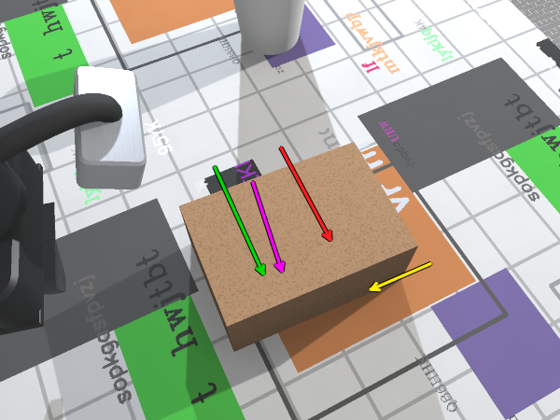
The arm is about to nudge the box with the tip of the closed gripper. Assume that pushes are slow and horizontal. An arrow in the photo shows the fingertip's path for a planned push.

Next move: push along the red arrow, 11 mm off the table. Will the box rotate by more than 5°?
Yes.
